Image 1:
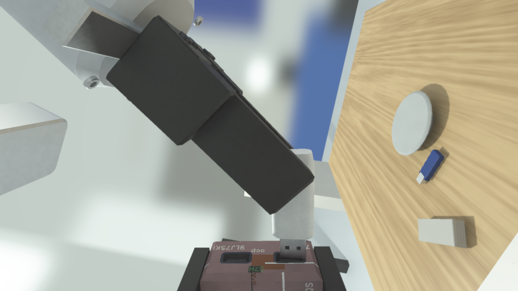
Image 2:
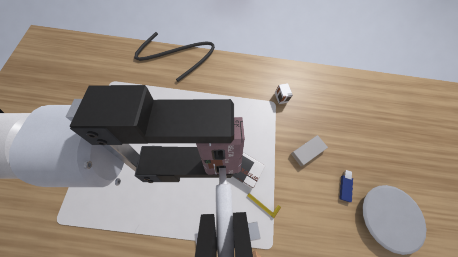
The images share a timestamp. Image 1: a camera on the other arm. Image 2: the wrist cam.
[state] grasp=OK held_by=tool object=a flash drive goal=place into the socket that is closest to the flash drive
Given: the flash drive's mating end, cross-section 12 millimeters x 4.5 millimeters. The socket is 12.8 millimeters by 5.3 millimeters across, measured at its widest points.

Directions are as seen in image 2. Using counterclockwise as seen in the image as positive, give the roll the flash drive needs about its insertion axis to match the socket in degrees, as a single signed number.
5
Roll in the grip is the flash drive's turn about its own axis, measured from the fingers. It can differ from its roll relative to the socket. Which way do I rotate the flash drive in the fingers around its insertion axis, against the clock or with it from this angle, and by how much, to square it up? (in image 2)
Against the clock, 6°
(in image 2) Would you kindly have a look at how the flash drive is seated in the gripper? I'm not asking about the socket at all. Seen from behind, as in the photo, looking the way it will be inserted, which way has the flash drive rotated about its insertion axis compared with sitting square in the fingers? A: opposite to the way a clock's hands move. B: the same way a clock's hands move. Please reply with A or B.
B
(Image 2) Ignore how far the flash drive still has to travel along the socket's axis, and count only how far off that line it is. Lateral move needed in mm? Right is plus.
-1.2 mm
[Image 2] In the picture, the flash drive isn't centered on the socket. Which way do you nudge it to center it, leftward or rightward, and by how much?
Leftward, 1.2 mm
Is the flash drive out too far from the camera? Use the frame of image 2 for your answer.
Yes
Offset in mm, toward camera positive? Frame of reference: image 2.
-1.8 mm
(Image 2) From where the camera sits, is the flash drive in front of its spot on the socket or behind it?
behind
